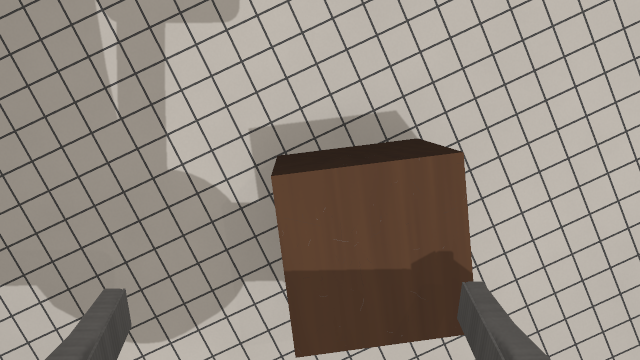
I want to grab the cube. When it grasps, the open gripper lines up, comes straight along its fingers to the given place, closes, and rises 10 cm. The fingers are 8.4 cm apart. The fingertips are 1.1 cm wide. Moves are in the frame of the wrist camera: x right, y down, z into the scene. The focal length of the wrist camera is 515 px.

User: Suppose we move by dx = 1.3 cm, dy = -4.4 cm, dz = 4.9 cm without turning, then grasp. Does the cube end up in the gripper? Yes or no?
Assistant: Yes

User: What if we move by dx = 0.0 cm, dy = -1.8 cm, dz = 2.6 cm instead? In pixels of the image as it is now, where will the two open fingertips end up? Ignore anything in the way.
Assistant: [160, 226] and [436, 223]

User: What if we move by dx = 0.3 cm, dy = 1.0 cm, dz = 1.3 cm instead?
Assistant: [155, 330] and [456, 323]

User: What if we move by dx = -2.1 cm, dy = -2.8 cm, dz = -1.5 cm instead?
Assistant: [8, 197] and [384, 193]

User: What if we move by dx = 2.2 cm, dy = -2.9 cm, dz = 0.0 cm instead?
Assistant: [215, 193] and [543, 189]

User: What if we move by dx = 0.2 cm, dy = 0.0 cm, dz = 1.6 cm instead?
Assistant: [157, 293] and [451, 287]

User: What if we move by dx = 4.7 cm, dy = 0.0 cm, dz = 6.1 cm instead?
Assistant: [317, 266] and [540, 262]
